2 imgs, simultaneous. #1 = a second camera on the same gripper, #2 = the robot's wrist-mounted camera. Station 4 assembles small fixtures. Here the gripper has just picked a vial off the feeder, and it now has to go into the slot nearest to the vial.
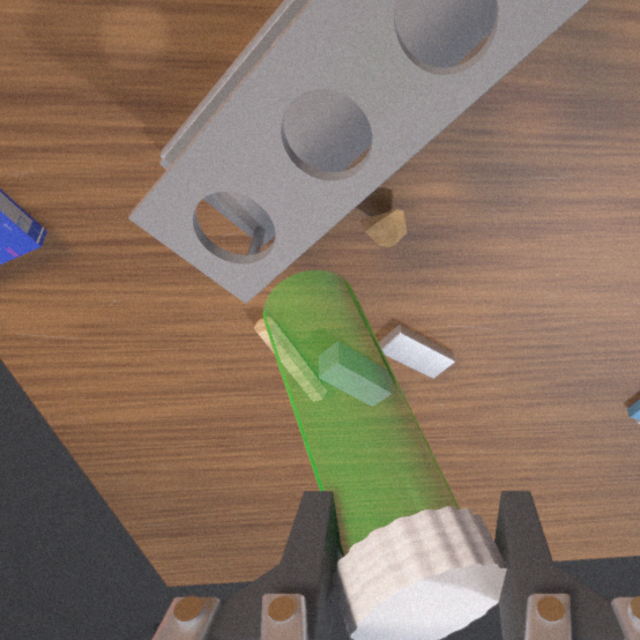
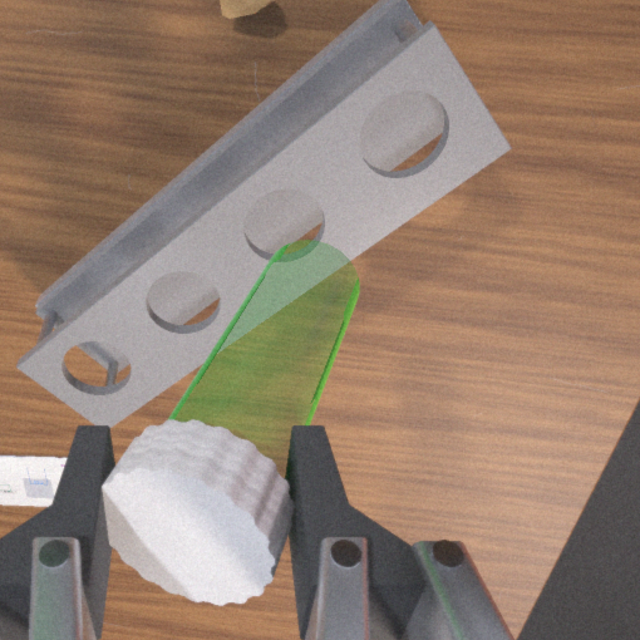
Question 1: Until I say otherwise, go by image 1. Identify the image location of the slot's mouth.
(326, 137)
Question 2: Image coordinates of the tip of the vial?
(309, 308)
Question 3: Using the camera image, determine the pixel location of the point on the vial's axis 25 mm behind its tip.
(334, 369)
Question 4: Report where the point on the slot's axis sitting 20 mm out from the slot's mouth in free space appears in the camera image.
(320, 167)
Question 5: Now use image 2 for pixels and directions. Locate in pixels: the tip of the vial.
(312, 282)
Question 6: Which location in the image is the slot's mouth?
(284, 226)
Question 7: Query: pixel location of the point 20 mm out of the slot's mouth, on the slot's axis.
(289, 254)
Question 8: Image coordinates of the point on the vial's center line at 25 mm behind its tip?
(287, 330)
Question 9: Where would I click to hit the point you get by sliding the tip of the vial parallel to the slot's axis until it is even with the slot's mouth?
(288, 182)
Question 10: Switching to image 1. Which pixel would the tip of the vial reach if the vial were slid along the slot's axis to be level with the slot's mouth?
(332, 187)
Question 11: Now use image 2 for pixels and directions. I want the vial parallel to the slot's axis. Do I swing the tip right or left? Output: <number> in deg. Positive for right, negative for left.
-20
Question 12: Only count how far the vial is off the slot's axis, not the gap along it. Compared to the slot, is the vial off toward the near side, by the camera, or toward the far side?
Toward the near side, 16.3 mm.
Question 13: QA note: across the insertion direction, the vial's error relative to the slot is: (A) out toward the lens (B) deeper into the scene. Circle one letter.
A
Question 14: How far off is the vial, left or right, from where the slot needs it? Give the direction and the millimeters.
4.7 mm right
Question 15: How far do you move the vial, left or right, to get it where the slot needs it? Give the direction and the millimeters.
4.7 mm left
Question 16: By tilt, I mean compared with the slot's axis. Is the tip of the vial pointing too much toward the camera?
No
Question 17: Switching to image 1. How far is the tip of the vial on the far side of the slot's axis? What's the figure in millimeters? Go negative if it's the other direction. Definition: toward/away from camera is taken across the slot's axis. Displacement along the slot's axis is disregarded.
16.3
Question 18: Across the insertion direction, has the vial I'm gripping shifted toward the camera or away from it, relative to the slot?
It has shifted away from the camera.
